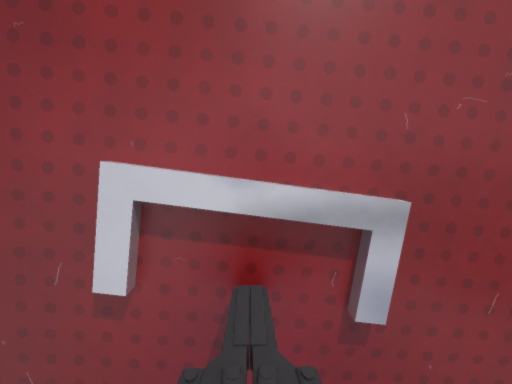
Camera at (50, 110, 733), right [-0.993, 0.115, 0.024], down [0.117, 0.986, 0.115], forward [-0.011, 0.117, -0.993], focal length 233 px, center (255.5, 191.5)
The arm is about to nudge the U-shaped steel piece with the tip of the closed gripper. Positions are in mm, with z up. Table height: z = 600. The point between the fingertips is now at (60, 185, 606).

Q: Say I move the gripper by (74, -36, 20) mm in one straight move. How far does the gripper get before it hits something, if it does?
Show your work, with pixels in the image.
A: Path of the gripper's tip: (250, 296) to (84, 268)
Height above the table: 6 mm to 26 mm
Nothing is in the way.
Answer: All the way

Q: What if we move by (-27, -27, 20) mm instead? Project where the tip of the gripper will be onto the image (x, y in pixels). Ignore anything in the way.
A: (297, 259)

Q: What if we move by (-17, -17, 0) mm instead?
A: (275, 264)
